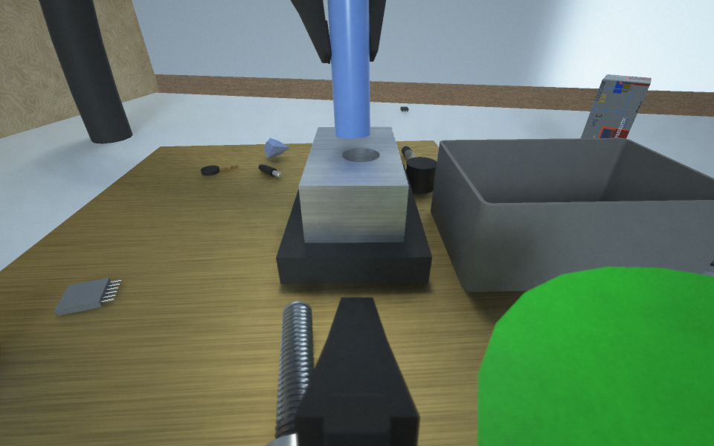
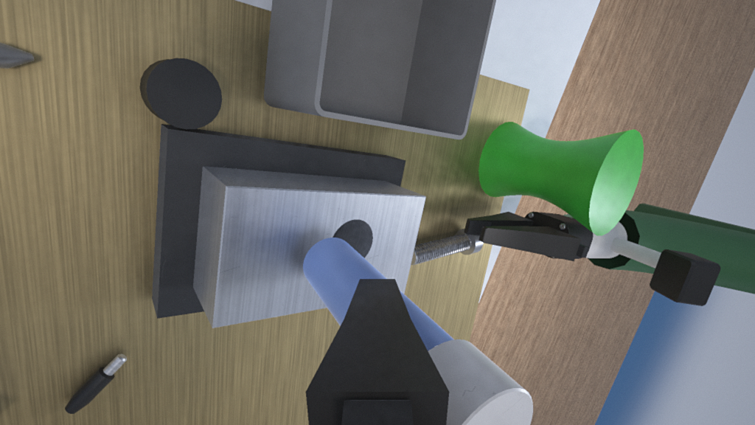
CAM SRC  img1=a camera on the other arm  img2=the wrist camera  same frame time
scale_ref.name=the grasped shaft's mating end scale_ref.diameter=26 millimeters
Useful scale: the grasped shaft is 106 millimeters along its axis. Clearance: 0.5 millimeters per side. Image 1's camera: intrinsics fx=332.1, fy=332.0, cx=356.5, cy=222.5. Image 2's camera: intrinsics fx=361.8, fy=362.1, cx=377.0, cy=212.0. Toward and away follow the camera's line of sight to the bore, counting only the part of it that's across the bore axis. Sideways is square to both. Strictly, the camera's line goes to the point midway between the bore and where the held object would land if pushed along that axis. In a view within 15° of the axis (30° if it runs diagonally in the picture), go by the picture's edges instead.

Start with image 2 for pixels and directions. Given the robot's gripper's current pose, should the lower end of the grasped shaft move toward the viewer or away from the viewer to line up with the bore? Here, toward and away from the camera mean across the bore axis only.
Away
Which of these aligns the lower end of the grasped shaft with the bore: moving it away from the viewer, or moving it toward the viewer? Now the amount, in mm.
12 mm away
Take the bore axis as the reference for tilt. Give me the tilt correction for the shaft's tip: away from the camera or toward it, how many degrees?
Toward the camera, 5°
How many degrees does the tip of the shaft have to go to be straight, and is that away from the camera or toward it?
5°, toward the camera
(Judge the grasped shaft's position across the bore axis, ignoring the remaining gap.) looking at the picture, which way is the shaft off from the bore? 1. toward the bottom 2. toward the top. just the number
1
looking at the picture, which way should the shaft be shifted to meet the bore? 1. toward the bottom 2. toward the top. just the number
2
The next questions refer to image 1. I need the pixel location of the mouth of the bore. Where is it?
x=360, y=154
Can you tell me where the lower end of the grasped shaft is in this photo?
x=352, y=134
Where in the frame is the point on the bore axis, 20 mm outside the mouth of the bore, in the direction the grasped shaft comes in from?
x=360, y=126
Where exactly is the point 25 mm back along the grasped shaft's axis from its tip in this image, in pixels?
x=351, y=98
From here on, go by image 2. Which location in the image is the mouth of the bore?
x=352, y=243
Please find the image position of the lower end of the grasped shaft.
x=328, y=262
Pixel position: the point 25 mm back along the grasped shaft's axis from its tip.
x=350, y=286
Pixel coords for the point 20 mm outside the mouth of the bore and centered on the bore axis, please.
x=374, y=258
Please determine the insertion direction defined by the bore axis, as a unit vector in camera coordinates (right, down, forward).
[-0.59, -0.29, 0.75]
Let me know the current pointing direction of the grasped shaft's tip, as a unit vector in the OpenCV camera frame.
[-0.49, -0.31, 0.82]
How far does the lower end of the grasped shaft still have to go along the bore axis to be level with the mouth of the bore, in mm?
8 mm
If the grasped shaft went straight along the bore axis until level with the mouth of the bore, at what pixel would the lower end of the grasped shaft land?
x=320, y=255
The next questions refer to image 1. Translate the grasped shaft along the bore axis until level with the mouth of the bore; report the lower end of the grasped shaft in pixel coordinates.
x=352, y=145
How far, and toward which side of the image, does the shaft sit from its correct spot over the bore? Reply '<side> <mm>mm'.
left 6mm
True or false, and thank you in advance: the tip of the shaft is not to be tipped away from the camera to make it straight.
False
